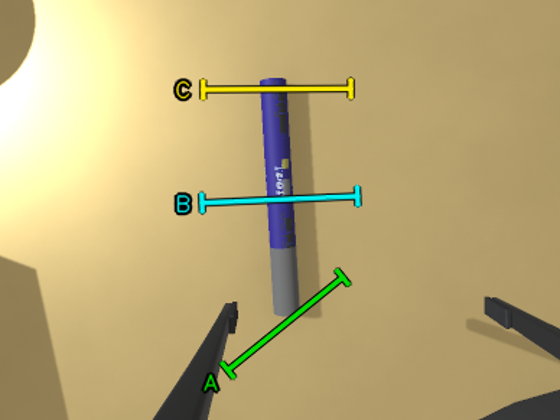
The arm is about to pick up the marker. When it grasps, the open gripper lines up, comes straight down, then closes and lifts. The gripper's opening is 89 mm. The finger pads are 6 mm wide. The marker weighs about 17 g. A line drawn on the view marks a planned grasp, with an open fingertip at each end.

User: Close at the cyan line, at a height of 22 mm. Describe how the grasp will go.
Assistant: The fingers miss it, and close on air.
